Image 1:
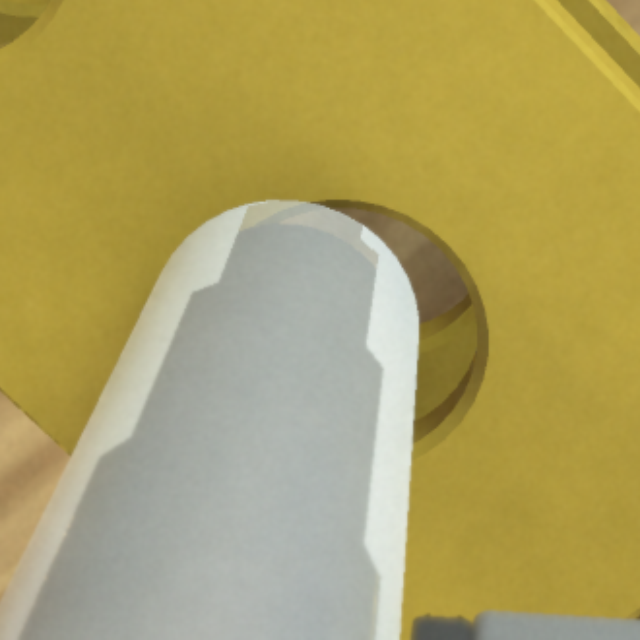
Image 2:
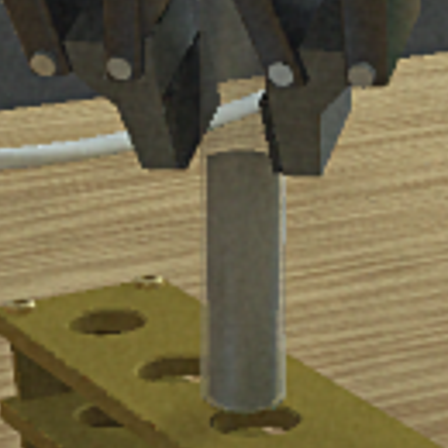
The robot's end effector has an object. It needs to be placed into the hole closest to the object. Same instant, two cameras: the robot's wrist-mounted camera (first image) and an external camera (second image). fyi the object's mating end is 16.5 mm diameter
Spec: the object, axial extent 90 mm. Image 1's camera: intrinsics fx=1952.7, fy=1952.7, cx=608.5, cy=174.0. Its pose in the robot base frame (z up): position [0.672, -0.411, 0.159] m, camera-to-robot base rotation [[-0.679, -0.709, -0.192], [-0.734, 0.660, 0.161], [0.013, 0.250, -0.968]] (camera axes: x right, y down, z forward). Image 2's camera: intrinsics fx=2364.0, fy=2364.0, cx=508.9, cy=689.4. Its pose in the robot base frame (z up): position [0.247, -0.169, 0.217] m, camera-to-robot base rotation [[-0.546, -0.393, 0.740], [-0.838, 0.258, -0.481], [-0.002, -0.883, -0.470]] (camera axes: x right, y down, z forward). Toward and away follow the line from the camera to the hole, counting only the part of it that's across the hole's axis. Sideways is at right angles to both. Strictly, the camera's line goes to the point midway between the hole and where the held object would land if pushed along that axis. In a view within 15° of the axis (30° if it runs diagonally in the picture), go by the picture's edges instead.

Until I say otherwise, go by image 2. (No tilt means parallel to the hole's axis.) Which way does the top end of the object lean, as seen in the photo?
Right
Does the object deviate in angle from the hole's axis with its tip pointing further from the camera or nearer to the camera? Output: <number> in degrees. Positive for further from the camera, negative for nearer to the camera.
1
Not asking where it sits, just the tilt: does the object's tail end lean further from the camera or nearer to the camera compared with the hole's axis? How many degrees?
1° nearer
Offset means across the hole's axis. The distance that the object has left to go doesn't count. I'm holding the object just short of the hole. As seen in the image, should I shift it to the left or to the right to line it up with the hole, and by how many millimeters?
To the right, 2.3 mm
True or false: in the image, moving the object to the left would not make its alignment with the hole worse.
False
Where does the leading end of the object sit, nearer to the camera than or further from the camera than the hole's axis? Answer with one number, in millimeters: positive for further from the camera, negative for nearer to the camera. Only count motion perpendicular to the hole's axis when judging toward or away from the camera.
3.0
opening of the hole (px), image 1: (343, 340)
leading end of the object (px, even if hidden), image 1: (286, 323)
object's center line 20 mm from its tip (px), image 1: (253, 449)
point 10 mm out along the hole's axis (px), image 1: (322, 396)
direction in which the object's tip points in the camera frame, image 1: [-0.07, -0.26, 0.96]
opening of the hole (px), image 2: (255, 419)
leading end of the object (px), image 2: (242, 400)
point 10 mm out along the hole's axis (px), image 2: (252, 373)
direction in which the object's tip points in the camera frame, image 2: [-0.06, 0.87, 0.48]
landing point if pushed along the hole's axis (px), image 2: (243, 414)
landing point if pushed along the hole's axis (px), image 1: (293, 307)
